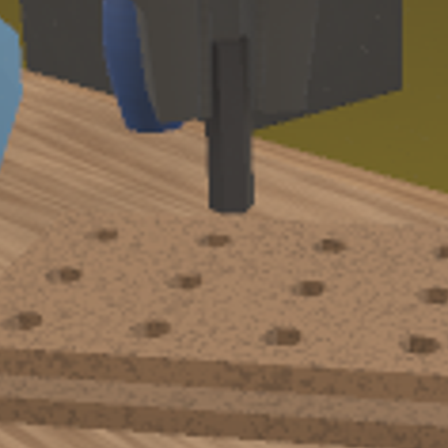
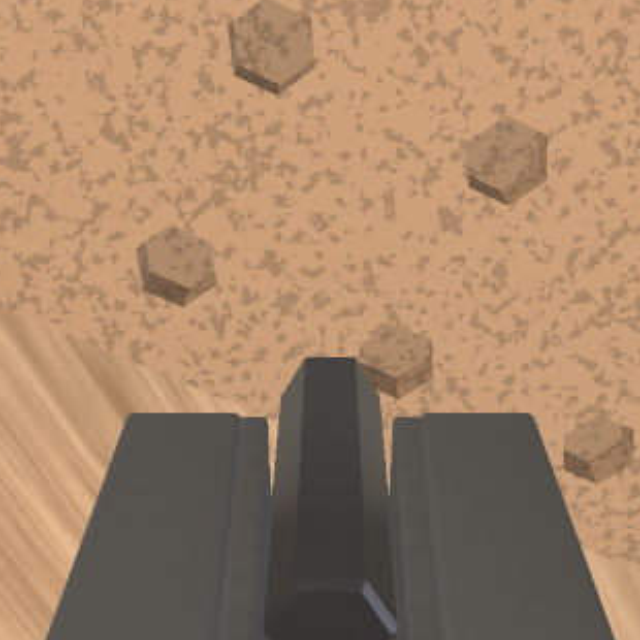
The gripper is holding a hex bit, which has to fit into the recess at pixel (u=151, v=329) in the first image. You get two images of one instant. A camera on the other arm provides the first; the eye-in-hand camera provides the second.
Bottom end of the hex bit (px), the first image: [232, 209]
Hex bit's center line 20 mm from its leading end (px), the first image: [228, 110]
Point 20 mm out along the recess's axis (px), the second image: [150, 339]
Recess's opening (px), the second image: [176, 266]
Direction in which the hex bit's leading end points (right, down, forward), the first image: [0.02, 0.91, 0.42]
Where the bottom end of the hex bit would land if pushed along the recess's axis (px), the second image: [330, 294]
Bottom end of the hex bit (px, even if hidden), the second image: [330, 393]
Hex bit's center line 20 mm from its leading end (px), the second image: [330, 511]
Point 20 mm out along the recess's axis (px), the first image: [145, 237]
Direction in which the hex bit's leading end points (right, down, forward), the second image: [0.00, -0.45, 0.89]
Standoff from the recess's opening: 25 mm
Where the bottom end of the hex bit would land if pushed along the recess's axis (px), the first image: [237, 325]
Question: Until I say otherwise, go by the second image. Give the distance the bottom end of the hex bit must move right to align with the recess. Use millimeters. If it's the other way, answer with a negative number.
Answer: -18
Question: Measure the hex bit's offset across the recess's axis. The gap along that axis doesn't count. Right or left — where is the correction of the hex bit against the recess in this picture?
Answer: Left
